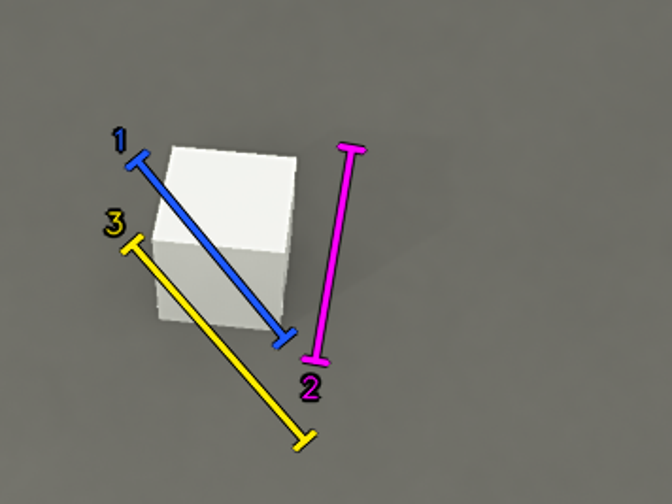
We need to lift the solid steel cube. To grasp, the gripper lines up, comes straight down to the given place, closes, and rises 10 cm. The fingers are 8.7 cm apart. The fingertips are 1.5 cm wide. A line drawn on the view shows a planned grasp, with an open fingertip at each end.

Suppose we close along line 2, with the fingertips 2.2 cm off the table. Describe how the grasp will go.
The fingers miss it, and close on air.
